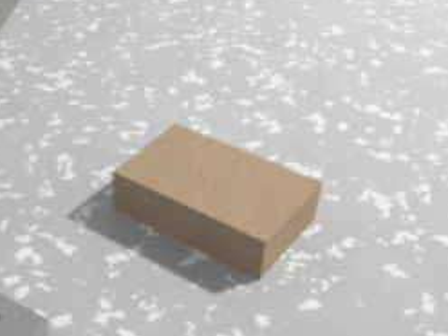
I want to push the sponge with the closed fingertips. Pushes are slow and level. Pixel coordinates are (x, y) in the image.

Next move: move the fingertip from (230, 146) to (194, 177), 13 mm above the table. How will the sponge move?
It slides, and turns counterclockwise by about 25° (seen from above).
